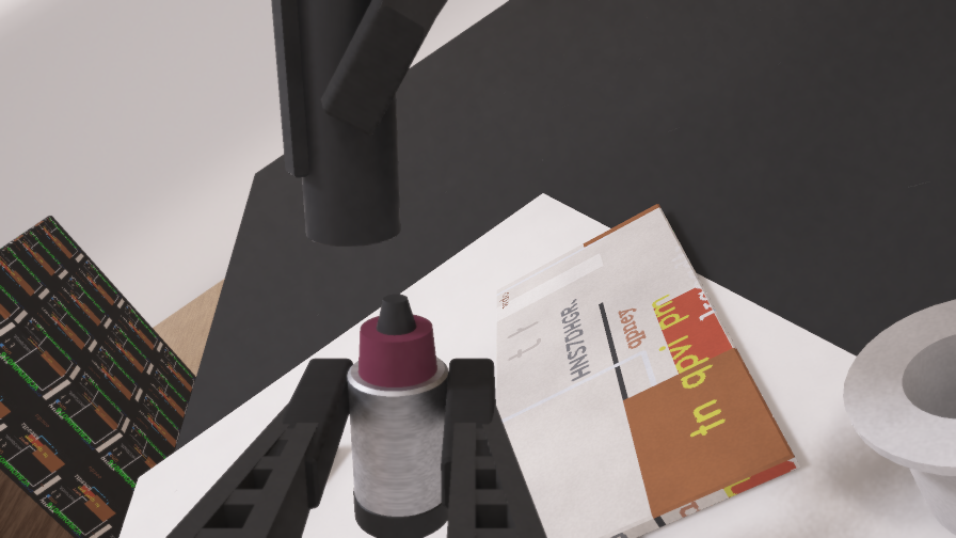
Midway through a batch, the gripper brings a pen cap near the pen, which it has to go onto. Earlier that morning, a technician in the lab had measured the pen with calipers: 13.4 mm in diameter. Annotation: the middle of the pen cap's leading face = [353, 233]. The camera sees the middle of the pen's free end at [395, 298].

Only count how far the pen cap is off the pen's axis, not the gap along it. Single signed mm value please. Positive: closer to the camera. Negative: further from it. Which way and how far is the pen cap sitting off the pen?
-11.6
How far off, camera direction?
11.6 mm too far from the camera.
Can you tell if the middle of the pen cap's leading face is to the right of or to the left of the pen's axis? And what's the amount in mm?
left, 6.4 mm
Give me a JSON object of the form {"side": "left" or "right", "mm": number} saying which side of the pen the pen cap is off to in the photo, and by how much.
{"side": "left", "mm": 6.4}
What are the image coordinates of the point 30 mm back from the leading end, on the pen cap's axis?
[343, 53]
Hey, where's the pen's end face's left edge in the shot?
[383, 299]
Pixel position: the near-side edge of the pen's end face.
[395, 302]
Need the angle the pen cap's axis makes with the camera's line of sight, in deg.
73.5°
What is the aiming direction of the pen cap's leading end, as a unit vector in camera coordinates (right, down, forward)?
[0.00, 0.94, 0.33]
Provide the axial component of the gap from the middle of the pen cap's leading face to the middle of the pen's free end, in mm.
8.0 mm
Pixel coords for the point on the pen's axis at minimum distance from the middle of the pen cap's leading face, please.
[393, 252]
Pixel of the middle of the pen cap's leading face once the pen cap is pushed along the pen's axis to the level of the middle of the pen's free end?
[356, 276]
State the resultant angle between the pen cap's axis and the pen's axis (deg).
0.0°
